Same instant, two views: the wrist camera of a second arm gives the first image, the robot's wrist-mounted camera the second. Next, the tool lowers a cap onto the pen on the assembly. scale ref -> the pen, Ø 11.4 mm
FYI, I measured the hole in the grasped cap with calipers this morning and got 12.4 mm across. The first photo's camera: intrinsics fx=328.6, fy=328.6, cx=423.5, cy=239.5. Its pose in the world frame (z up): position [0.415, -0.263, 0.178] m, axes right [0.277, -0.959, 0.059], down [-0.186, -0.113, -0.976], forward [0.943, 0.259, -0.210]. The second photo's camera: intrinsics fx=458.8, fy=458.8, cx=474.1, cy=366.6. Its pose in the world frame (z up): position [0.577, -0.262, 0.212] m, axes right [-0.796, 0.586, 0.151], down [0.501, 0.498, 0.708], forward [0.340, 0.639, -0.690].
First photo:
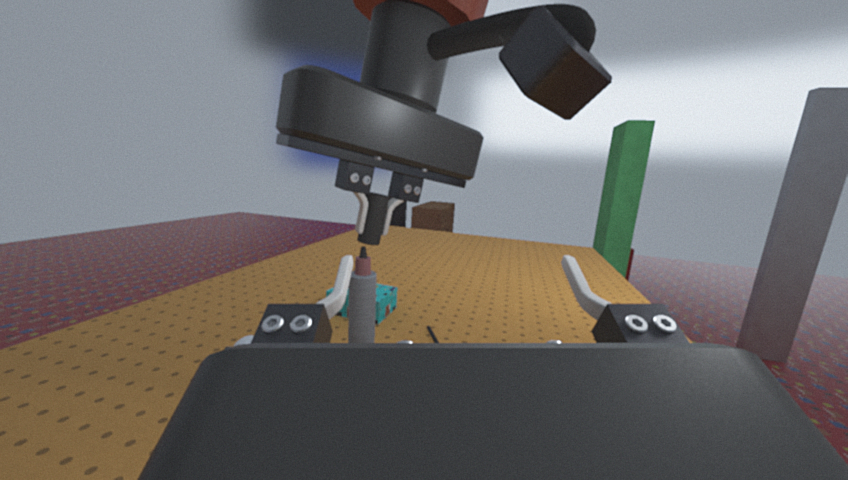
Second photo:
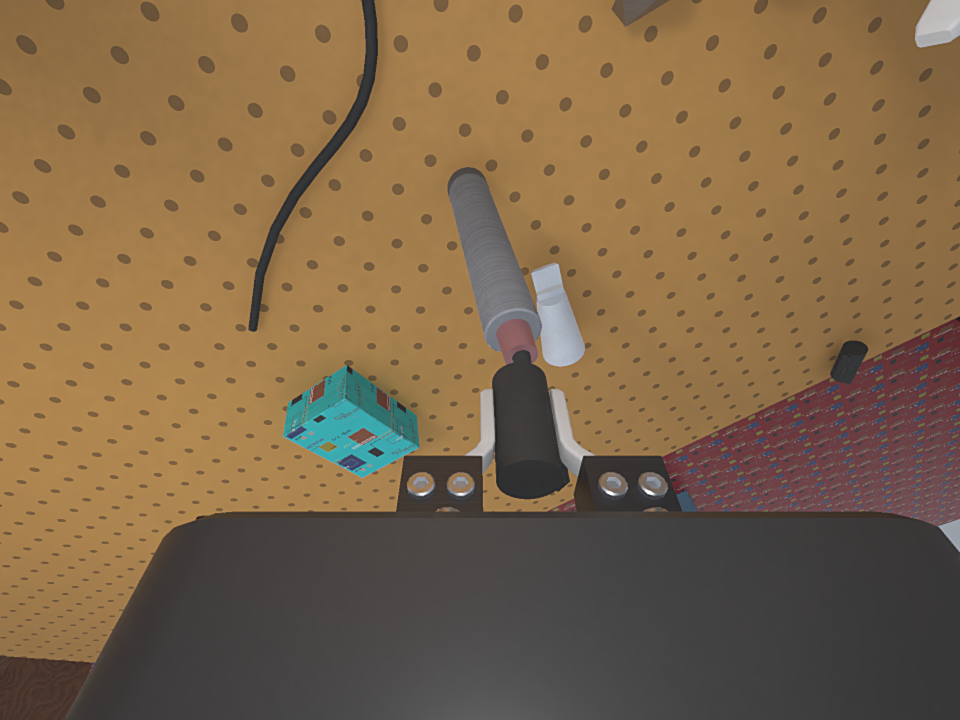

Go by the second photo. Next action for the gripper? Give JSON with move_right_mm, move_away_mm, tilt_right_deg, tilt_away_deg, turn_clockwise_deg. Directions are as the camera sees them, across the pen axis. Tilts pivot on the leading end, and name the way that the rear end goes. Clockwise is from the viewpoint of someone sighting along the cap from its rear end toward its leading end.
{"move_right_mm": 2.8, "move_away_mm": 1.6, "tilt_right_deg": 7, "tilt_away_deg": 7, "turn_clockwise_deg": 0}
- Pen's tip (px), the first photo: (363, 246)
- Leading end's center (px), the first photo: (368, 242)
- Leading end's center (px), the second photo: (519, 381)
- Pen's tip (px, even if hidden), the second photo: (527, 374)
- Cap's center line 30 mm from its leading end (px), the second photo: (528, 469)
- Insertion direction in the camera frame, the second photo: [-0.15, -0.71, 0.69]
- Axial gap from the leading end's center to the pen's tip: 3.0 mm
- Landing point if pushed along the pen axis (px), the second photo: (516, 374)
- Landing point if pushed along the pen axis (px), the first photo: (368, 246)
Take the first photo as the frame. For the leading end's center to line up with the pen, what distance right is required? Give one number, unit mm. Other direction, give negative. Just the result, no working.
-3.1
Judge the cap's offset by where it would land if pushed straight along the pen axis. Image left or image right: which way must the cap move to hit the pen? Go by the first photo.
Image left
